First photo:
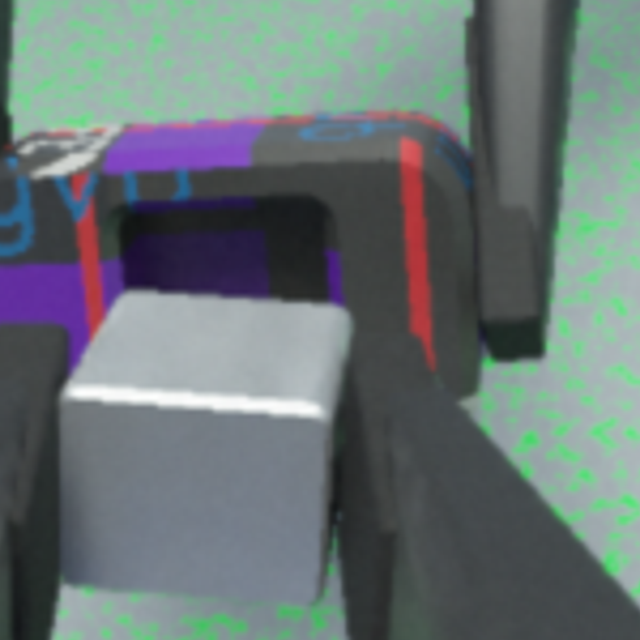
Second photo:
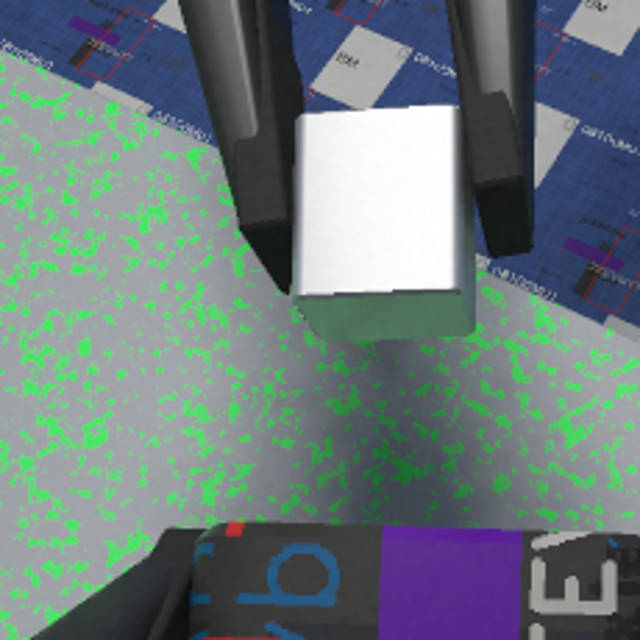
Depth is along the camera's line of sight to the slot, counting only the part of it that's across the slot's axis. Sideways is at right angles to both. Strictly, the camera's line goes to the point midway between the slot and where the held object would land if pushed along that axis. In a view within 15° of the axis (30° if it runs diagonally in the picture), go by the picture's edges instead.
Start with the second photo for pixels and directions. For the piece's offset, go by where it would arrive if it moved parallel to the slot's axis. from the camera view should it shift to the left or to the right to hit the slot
to the right
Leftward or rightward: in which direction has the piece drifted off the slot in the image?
Leftward
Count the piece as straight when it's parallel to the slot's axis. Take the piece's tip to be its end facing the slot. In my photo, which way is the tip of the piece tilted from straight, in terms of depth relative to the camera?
Toward the camera
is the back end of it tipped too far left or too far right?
left
